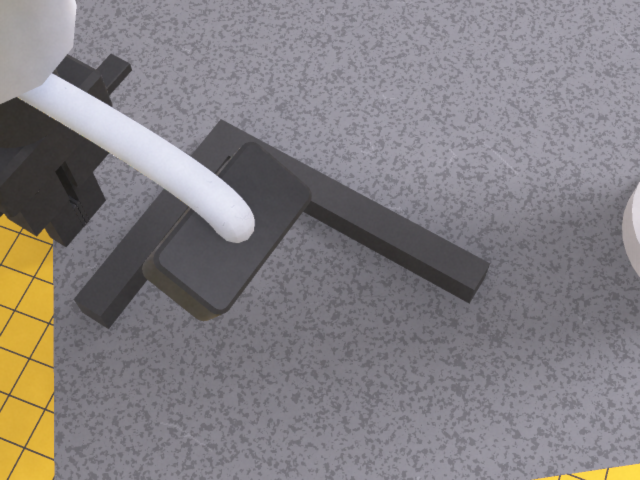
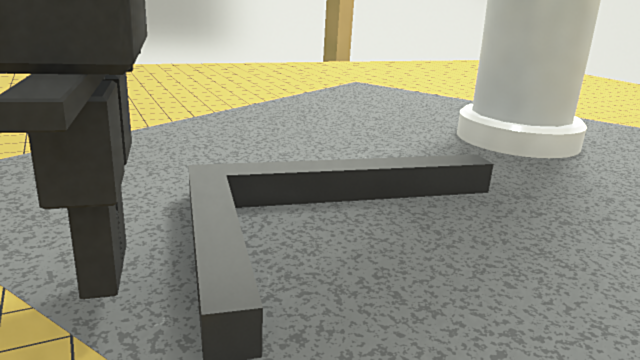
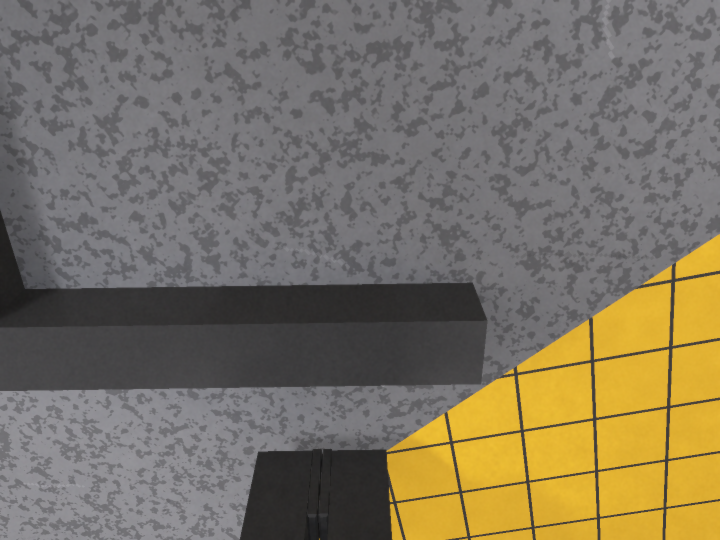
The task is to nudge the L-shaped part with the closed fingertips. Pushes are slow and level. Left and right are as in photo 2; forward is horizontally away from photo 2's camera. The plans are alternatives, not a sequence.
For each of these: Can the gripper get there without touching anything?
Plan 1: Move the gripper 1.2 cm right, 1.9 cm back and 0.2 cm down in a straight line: Yes
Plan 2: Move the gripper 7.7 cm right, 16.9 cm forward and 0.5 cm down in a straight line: No
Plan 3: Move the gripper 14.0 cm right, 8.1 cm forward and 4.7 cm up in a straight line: Yes
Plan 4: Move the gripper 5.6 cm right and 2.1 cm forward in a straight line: No
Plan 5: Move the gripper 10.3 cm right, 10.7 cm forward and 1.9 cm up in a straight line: No
